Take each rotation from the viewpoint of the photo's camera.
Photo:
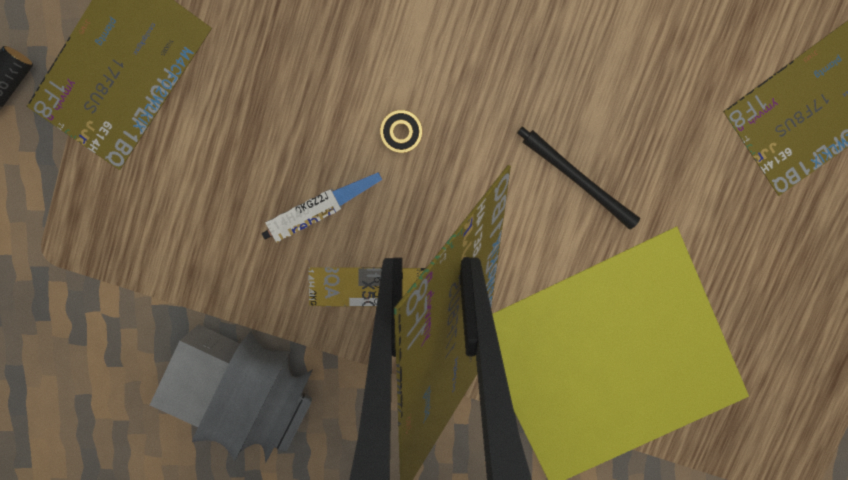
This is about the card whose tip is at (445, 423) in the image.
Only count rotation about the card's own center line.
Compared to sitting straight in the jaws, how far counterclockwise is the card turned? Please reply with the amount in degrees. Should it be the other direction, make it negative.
-31
